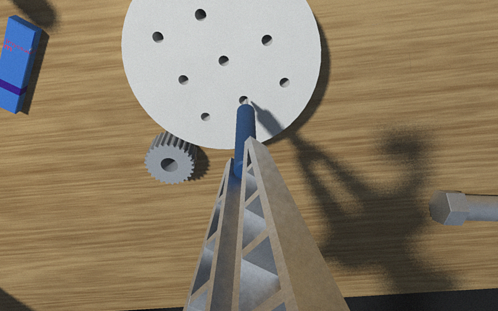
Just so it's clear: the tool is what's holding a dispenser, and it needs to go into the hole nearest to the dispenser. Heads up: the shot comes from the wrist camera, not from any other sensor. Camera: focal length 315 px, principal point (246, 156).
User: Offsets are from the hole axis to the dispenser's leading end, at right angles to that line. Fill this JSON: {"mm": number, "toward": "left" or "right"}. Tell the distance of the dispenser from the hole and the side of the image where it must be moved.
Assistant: {"mm": 1.4, "toward": "left"}
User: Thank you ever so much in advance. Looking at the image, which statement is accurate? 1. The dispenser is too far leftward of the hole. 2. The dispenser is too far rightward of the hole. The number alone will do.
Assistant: 2
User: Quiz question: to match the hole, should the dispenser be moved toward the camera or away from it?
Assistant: Away from it
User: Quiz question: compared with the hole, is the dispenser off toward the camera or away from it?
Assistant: Toward it
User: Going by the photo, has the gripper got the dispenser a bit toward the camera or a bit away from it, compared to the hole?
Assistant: A bit toward the camera, 3.8 mm.
